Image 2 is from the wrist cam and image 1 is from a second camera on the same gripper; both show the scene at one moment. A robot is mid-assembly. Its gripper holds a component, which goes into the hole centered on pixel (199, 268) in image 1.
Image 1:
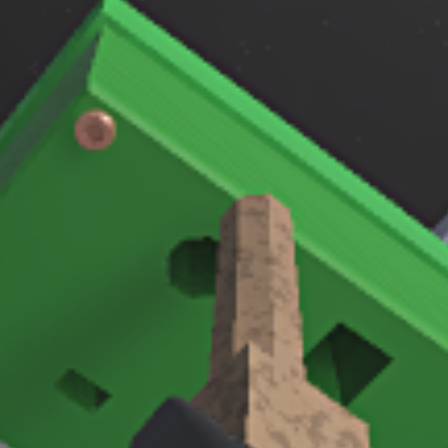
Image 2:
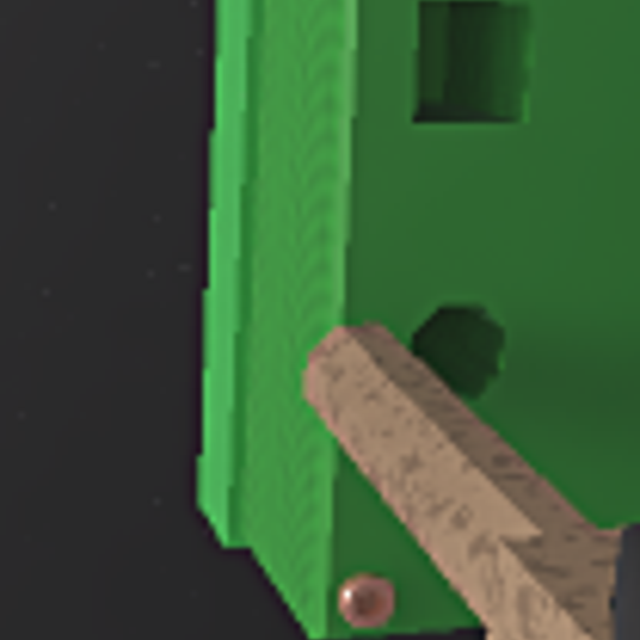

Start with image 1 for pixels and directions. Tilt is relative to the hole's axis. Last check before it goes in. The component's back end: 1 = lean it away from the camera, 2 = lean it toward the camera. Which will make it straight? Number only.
1

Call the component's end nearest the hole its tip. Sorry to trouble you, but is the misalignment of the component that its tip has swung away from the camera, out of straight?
Yes

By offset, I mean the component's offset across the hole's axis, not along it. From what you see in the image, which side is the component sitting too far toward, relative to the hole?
The right

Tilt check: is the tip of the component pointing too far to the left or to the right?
right

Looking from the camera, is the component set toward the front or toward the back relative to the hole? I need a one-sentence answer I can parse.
It is set toward the front.
